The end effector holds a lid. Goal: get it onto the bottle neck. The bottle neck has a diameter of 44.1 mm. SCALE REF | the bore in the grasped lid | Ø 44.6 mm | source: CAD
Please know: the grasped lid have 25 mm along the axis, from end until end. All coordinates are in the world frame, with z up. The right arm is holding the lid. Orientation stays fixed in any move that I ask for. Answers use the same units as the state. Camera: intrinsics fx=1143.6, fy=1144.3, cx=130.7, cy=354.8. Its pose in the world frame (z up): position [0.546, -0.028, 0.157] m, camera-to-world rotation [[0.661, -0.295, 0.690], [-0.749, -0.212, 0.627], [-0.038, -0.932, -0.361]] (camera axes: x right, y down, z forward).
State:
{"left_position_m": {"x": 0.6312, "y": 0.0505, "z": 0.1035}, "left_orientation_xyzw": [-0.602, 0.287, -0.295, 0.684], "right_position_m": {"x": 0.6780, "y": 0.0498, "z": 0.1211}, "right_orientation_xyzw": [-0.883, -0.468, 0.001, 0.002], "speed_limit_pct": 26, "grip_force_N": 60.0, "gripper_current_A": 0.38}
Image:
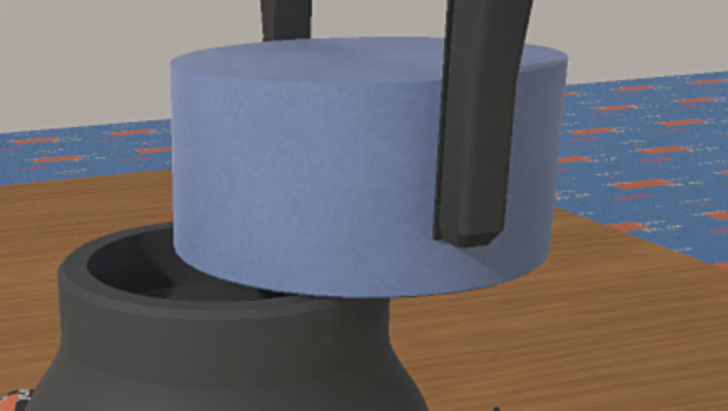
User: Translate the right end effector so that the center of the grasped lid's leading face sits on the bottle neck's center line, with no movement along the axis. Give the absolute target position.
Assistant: {"x": 0.6627, "y": 0.0610, "z": 0.1211}
